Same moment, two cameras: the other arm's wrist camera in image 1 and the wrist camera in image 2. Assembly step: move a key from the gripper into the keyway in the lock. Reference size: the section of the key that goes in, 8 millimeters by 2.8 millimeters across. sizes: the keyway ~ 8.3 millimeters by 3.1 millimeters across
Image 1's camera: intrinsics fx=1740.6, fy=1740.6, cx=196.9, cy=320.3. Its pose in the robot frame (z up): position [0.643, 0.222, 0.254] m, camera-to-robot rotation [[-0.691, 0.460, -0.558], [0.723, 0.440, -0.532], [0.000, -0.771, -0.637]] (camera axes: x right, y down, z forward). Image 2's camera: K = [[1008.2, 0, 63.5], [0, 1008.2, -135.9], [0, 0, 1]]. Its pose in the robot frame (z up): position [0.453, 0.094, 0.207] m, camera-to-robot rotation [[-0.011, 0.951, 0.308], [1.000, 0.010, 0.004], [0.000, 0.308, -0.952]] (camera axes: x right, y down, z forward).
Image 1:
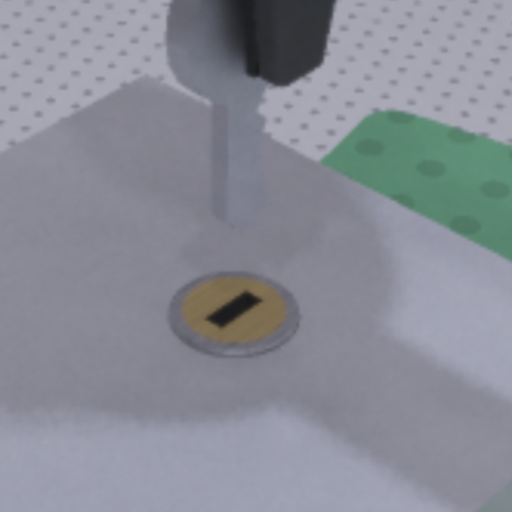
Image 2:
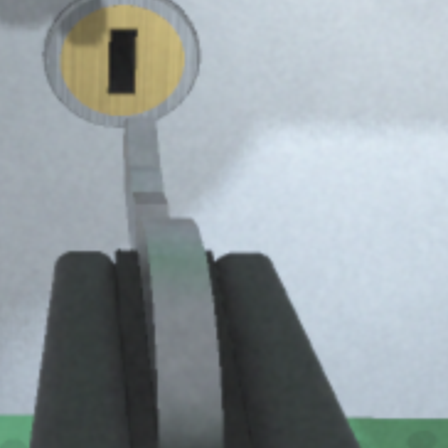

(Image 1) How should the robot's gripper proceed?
Shift the key 0.6 mm to the left. Then slide it straight in.
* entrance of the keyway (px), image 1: (234, 309)
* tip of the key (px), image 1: (240, 223)
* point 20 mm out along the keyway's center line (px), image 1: (236, 187)
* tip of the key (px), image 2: (137, 133)
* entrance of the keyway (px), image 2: (122, 61)
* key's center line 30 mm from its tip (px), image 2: (168, 376)
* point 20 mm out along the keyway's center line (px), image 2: (134, 167)
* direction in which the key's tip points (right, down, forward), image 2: [0.00, -0.31, 0.95]
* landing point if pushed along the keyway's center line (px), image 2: (128, 60)
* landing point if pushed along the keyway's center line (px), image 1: (238, 311)
